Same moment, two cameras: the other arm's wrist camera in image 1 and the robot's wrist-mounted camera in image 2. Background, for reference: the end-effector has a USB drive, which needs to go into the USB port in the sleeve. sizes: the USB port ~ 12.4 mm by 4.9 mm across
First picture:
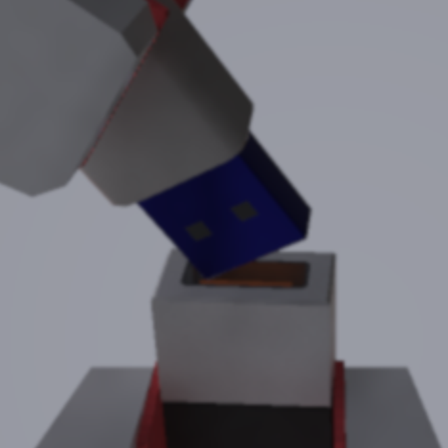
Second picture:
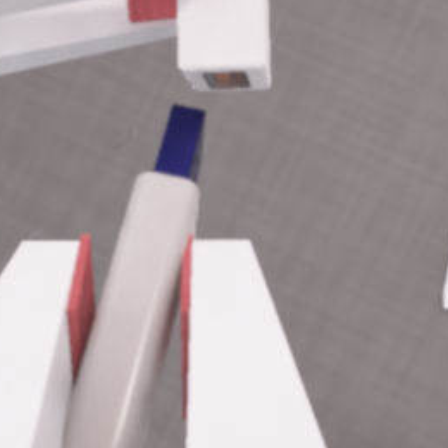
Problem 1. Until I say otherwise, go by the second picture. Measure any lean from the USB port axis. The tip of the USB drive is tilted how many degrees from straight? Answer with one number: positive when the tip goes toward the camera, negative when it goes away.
-30.5°

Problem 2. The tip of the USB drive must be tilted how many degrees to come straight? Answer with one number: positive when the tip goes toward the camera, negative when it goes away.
+30.5°

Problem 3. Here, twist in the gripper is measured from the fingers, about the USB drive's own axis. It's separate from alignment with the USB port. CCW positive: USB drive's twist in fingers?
-3.1°

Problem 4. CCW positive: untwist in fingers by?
+3.1°

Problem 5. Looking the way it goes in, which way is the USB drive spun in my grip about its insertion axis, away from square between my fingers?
Clockwise

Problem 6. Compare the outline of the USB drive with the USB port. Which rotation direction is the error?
Clockwise

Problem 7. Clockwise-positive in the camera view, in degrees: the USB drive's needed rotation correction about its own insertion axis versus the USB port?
-5.5°

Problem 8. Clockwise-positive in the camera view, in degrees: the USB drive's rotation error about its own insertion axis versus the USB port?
5.5°

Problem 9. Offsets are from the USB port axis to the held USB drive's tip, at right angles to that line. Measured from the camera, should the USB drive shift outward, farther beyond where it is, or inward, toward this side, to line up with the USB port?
Inward

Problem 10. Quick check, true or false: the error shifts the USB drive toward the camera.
False

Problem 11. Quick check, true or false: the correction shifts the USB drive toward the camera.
True

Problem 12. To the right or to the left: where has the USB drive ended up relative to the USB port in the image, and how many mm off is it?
To the left, 5.4 mm

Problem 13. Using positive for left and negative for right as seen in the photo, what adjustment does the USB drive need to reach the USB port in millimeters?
-5.4 mm

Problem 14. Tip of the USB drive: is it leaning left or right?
Right.
